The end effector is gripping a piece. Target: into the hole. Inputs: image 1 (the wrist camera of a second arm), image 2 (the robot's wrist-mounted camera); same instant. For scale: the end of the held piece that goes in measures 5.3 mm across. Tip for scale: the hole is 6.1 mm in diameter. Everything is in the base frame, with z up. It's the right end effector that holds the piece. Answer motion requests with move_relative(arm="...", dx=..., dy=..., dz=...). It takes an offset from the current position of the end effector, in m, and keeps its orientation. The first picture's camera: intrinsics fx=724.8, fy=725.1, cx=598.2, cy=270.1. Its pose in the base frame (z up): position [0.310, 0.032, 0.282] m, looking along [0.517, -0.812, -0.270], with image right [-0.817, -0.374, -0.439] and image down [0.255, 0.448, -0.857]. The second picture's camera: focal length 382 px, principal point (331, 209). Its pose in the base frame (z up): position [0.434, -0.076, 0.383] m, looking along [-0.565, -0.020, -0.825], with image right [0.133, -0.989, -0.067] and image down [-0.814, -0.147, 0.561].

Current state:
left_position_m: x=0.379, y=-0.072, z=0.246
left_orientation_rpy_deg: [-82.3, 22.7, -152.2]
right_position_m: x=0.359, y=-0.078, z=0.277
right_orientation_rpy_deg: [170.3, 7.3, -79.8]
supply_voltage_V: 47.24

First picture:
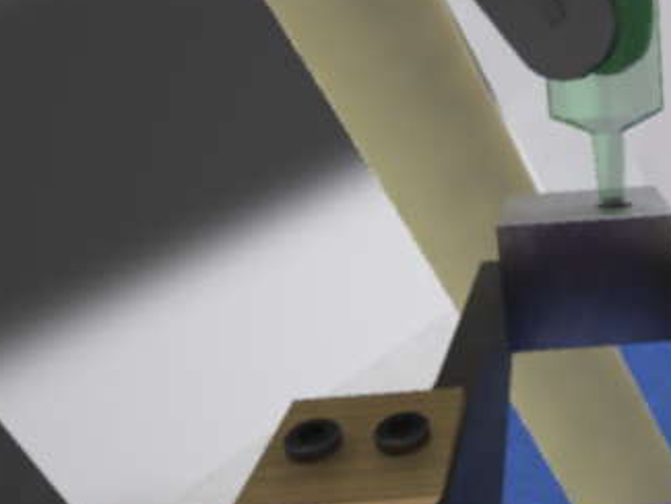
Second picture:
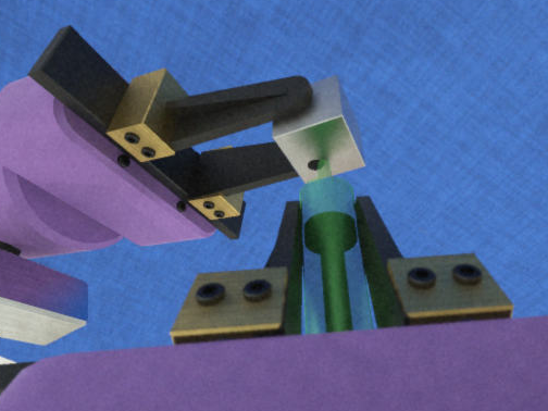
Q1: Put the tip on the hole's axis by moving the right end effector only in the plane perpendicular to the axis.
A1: move_relative(arm="right", dx=-0.002, dy=0.003, dz=0.000)
